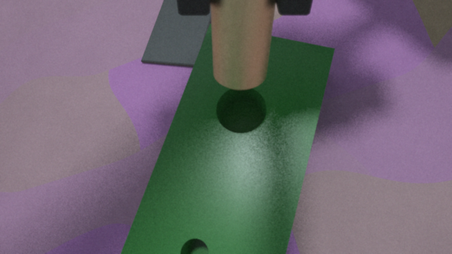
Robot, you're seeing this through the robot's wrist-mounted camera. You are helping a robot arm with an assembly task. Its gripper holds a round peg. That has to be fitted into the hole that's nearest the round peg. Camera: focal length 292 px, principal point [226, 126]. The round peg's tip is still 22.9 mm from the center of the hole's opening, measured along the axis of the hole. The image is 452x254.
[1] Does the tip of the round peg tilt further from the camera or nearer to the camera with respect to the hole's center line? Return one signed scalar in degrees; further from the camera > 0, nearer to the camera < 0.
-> -23

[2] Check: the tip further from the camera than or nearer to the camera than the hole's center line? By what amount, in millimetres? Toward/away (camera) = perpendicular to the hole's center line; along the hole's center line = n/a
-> Further, 3 mm

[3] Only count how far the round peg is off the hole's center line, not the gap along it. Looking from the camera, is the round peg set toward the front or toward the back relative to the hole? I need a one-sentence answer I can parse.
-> It is set toward the back.

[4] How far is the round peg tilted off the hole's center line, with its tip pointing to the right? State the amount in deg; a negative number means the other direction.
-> -8
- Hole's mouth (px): [241, 109]
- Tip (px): [239, 76]
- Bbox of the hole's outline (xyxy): [216, 86, 266, 133]
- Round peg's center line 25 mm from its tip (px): [242, 9]
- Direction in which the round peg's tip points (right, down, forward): [0.00, 0.67, 0.74]
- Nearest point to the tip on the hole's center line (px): [237, 85]
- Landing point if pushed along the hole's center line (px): [243, 101]
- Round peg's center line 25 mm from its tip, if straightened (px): [233, 34]
